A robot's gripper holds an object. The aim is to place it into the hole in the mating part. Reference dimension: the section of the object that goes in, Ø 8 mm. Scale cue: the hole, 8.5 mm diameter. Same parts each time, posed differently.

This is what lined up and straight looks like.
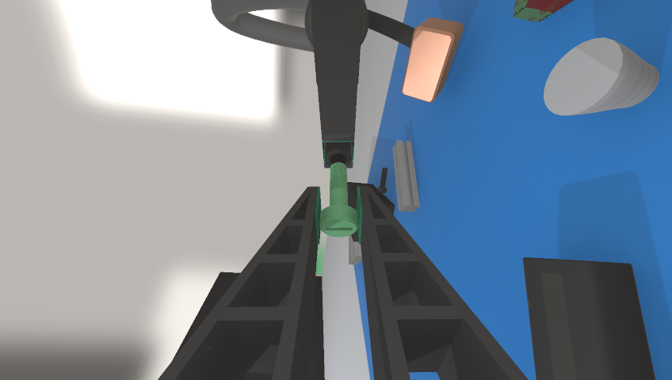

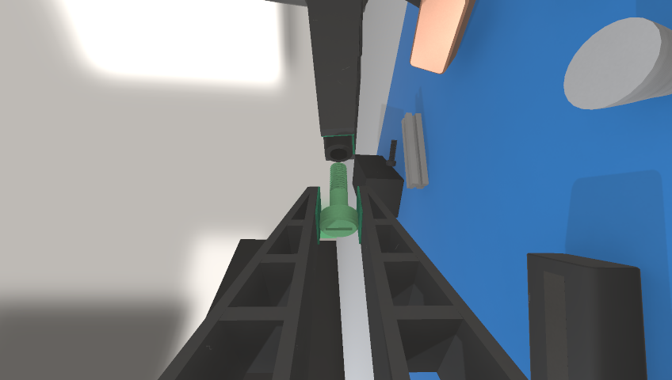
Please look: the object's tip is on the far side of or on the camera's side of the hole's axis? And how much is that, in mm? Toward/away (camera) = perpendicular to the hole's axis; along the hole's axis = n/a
3.4 mm to the far side
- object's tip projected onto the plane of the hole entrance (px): (338, 158)
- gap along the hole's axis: 5.3 mm

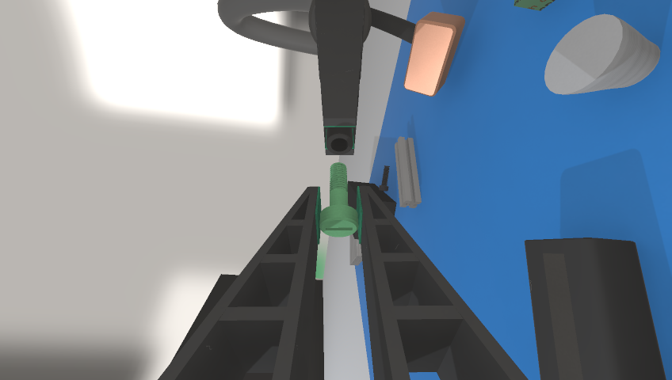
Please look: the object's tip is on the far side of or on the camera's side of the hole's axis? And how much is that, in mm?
4.3 mm to the far side
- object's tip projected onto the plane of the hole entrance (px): (338, 151)
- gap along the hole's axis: 11.3 mm

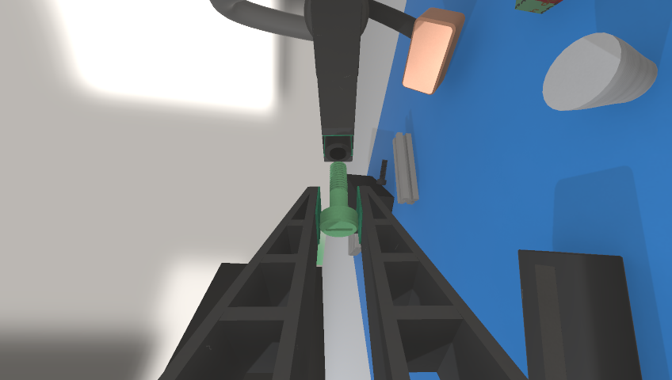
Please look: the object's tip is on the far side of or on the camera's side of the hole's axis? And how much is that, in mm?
0.0 mm
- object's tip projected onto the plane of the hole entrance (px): (338, 153)
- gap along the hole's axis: 8.4 mm

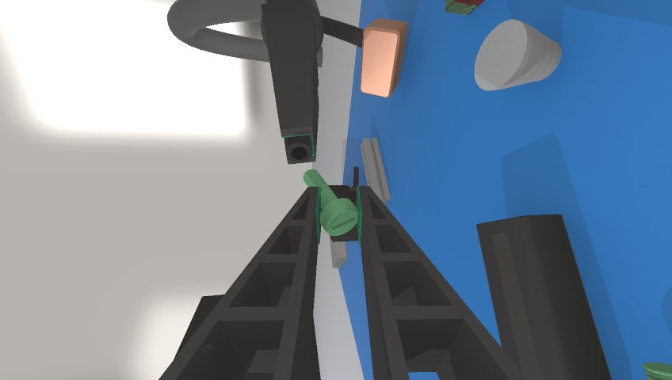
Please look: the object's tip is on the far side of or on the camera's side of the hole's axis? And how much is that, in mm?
2.5 mm to the far side
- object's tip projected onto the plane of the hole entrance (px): (308, 156)
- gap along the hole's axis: 13.2 mm

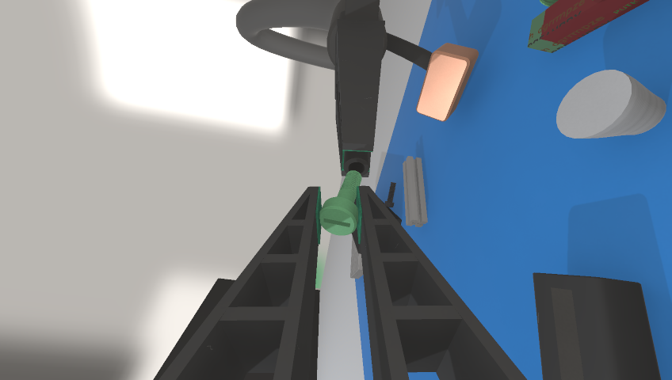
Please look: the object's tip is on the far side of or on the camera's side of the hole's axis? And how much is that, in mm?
1.6 mm to the camera's side
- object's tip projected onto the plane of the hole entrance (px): (354, 166)
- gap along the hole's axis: 7.8 mm

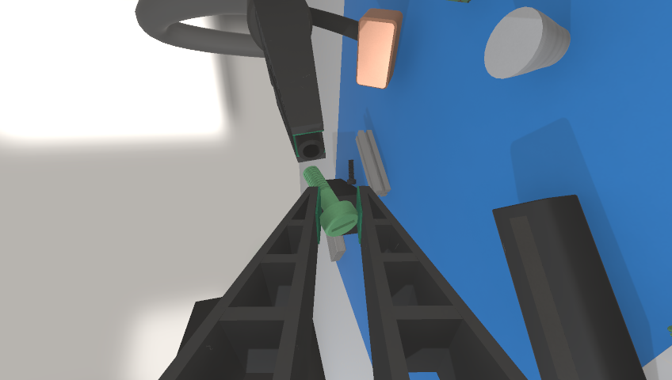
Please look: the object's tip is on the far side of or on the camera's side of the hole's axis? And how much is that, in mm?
2.1 mm to the far side
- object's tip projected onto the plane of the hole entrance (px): (306, 155)
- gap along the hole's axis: 11.3 mm

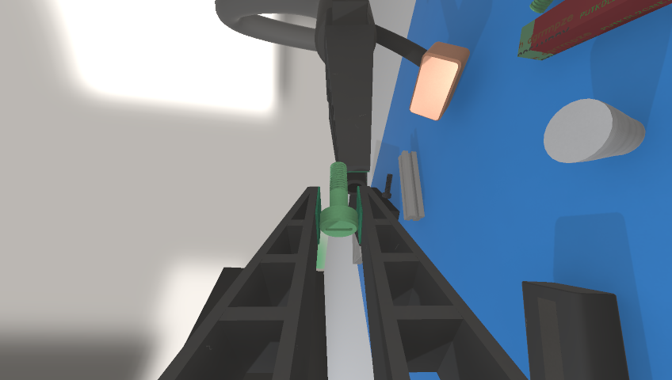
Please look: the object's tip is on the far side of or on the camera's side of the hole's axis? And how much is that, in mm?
18.0 mm to the camera's side
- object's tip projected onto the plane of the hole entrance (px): (338, 165)
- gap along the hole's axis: 0.8 mm
